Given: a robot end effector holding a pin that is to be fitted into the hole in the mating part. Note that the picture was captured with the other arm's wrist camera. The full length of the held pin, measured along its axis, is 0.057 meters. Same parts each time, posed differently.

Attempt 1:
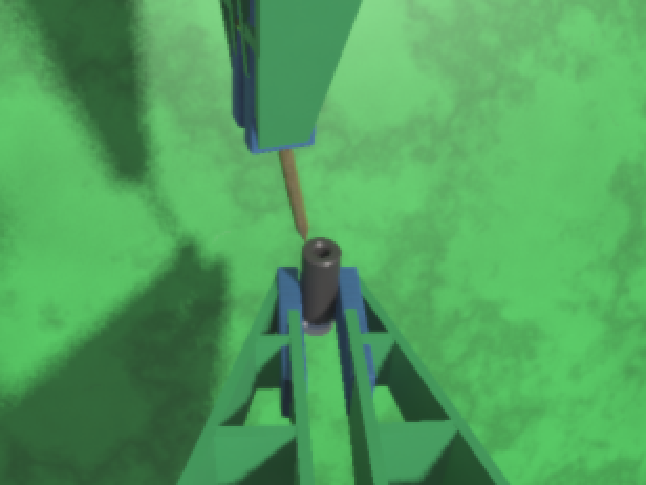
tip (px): (305, 241)
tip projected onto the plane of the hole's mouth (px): (305, 242)

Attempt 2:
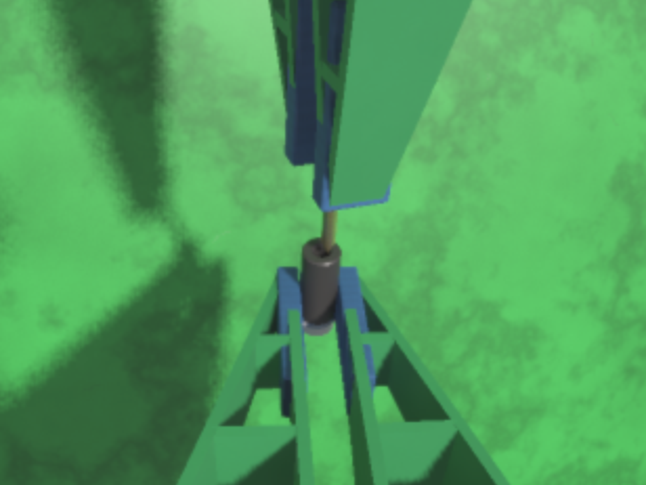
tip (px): (327, 251)
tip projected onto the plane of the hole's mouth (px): (327, 252)

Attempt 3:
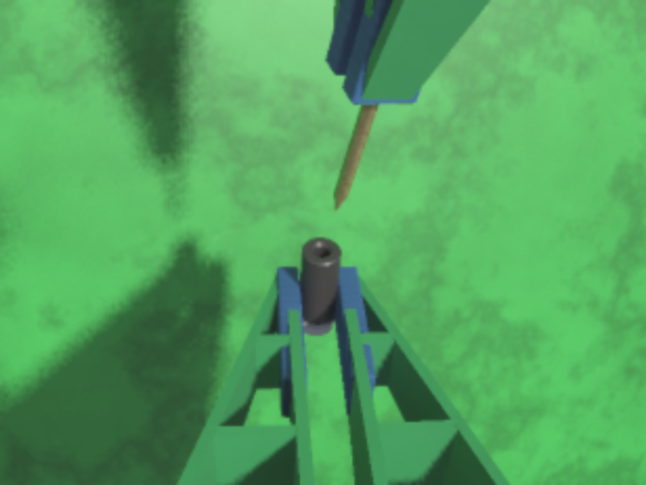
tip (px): (335, 210)
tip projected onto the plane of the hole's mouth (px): (330, 261)

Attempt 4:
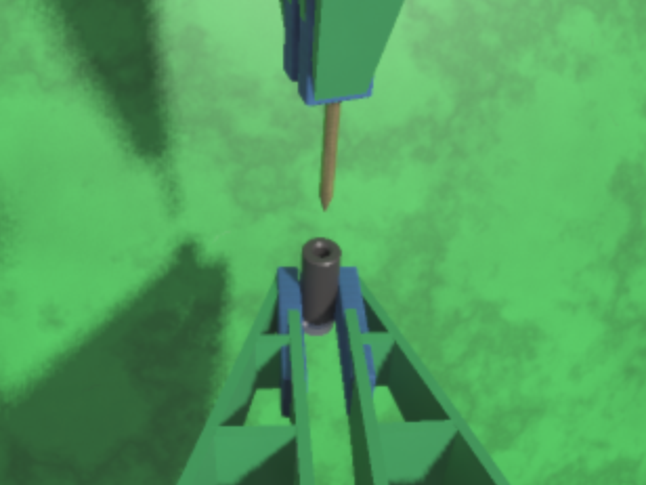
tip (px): (324, 211)
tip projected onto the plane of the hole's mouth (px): (321, 250)

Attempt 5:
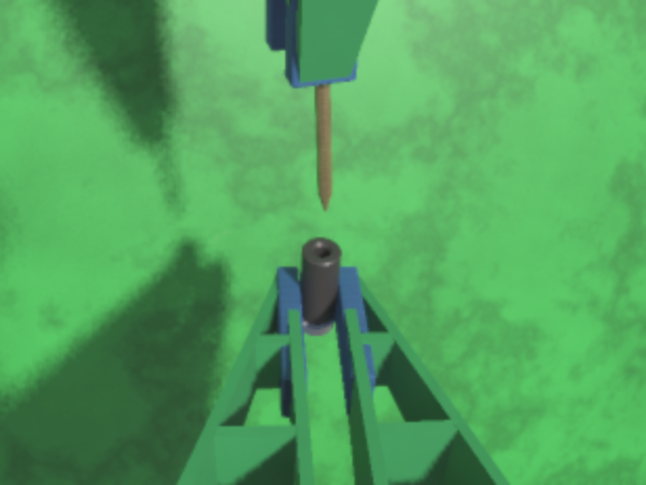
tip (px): (325, 211)
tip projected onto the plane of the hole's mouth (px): (322, 249)

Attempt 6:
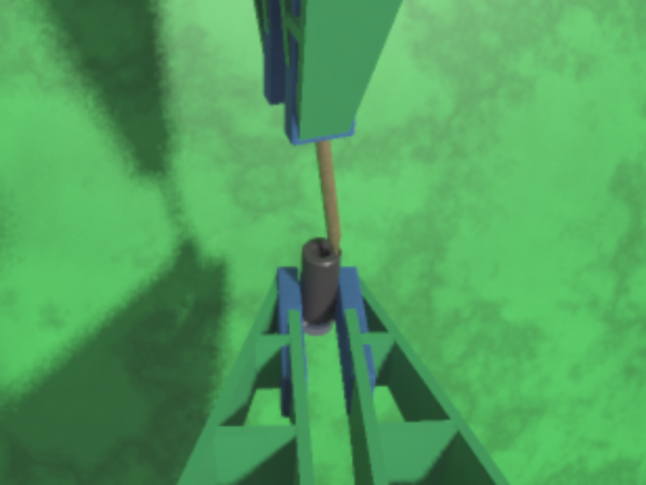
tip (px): (336, 254)
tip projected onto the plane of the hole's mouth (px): (335, 260)

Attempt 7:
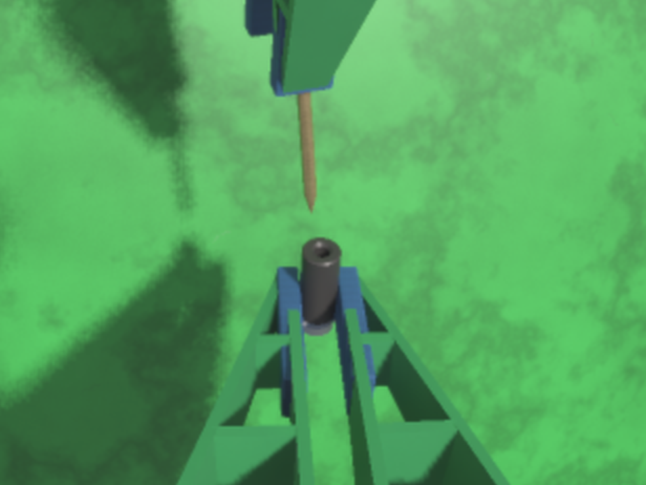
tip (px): (311, 212)
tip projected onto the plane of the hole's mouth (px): (310, 221)
